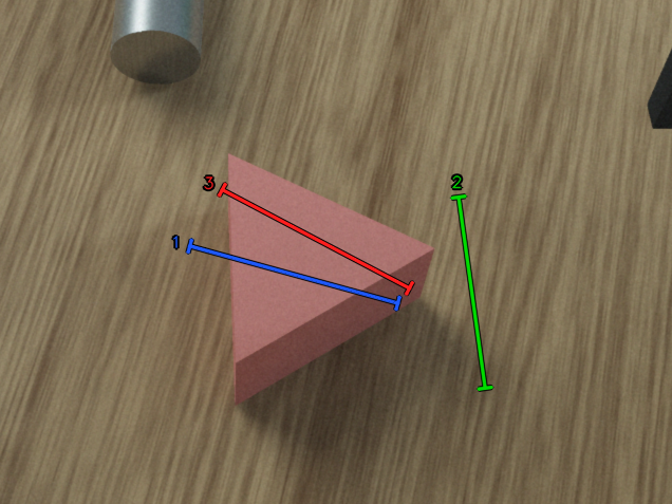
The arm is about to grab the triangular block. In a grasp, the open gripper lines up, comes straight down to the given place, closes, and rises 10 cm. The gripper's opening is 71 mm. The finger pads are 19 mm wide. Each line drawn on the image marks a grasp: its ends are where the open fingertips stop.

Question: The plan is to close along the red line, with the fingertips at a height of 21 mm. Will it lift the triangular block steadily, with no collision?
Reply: No.
